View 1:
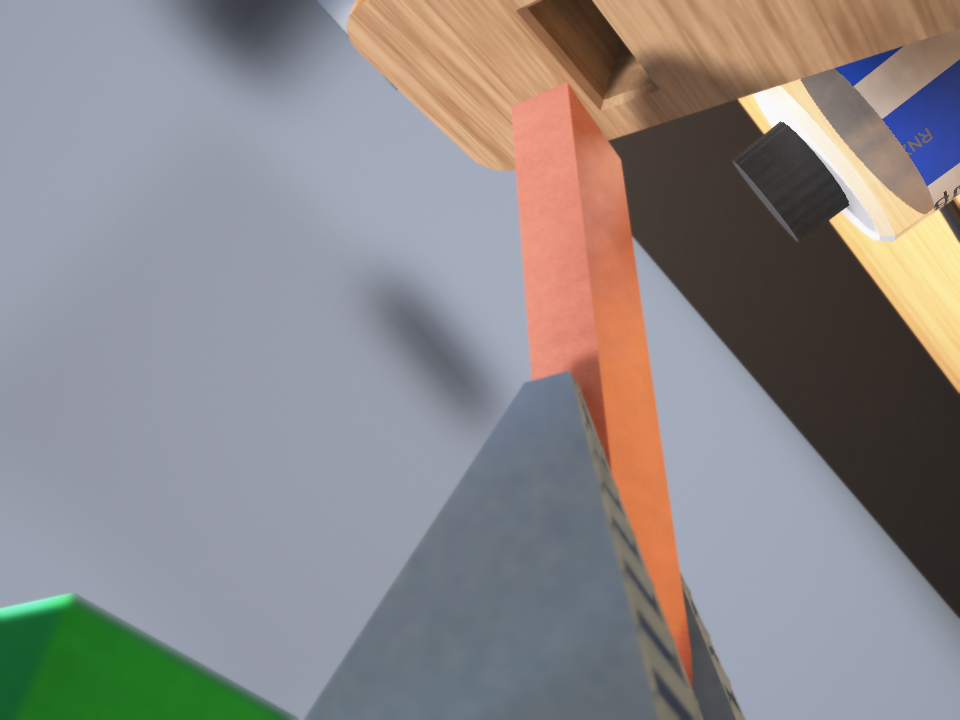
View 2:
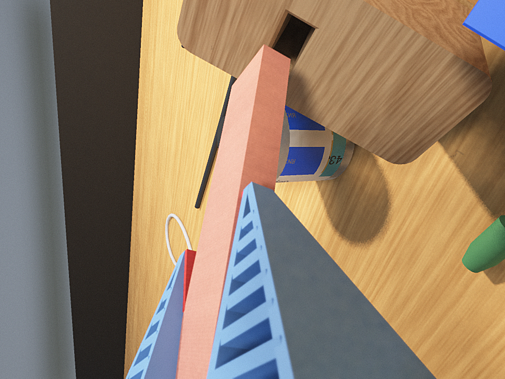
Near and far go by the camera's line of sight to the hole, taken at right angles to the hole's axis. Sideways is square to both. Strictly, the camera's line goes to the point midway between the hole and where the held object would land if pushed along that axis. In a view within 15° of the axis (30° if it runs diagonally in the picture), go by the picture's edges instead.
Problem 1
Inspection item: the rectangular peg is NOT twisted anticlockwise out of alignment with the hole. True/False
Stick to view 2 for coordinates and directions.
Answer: True
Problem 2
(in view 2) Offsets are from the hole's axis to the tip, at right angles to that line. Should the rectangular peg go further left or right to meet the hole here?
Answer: right
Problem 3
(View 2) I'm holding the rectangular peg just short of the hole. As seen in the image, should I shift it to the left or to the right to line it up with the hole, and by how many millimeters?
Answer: To the right, 4.0 mm
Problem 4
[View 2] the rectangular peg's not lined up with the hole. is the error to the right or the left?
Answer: to the left
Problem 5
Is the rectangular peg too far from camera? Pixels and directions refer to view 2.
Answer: Yes
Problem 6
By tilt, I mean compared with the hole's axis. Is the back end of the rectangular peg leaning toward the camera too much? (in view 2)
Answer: No
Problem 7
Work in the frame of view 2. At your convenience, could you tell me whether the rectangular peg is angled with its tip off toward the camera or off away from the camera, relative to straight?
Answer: Toward
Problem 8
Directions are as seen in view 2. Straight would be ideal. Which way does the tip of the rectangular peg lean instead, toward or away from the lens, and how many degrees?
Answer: Toward the lens, 10°
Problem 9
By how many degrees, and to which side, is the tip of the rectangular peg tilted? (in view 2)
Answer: 15° to the left
